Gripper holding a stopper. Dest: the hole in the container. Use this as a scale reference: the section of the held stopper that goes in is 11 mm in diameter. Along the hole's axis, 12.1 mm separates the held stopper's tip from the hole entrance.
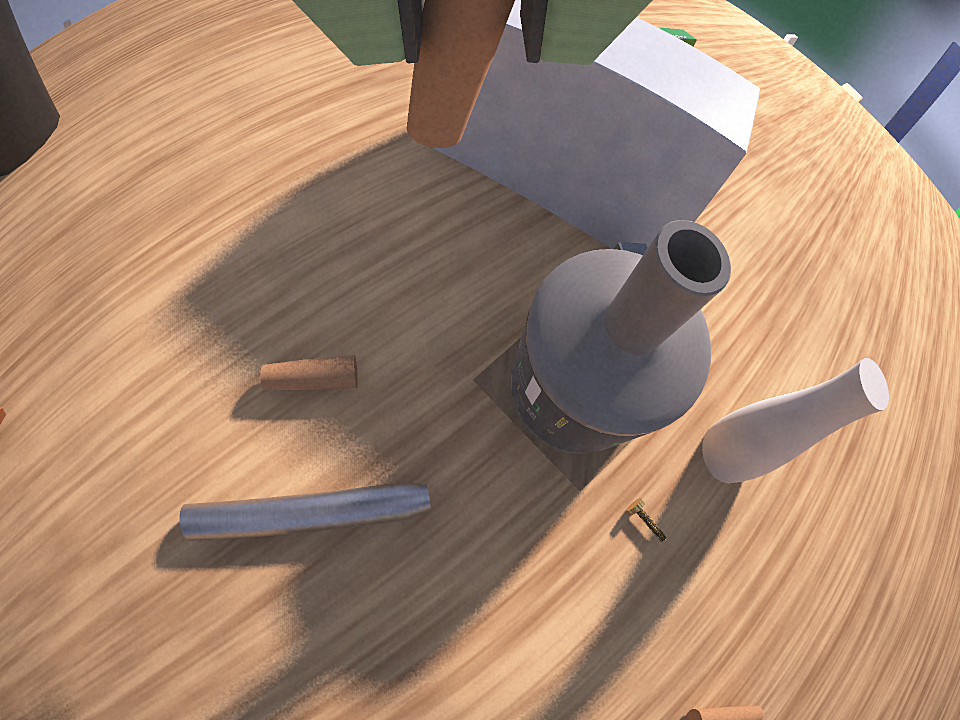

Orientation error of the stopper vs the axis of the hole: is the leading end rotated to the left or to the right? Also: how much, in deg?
11° left
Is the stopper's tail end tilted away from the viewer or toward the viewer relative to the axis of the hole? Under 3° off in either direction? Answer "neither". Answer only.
Away
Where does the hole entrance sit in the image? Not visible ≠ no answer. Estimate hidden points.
[695, 255]
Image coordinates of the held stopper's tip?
[434, 130]
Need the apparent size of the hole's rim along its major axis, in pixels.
61
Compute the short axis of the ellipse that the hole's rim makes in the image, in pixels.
44
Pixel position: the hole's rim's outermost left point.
[667, 244]
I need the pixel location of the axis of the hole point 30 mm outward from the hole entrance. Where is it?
[782, 147]
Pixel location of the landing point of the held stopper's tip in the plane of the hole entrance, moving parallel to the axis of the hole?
[439, 177]
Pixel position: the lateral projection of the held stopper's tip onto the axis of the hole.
[725, 218]
